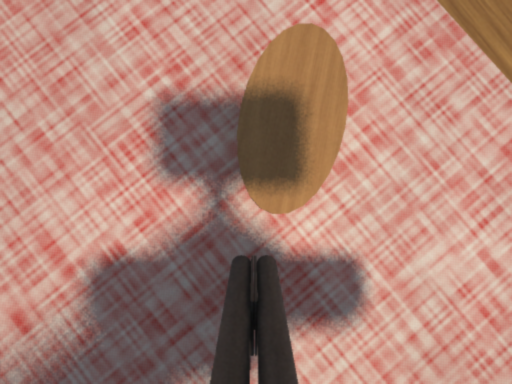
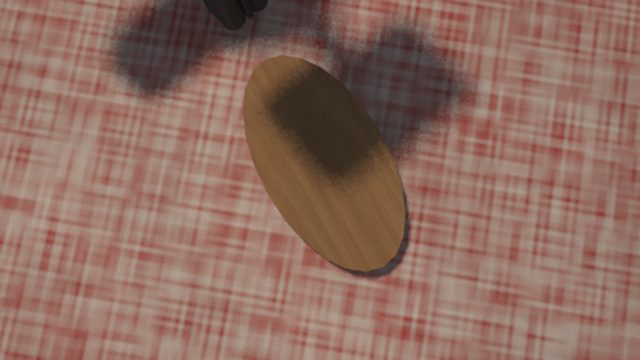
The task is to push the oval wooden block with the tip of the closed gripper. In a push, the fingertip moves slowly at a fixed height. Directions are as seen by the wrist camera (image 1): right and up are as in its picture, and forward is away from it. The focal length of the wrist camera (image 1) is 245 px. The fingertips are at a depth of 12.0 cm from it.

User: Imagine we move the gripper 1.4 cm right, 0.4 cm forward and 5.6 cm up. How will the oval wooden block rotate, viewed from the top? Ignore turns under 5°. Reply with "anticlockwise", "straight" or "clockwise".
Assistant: straight

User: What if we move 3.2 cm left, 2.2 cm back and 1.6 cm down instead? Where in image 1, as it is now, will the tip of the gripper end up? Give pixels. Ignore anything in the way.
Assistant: (173, 334)
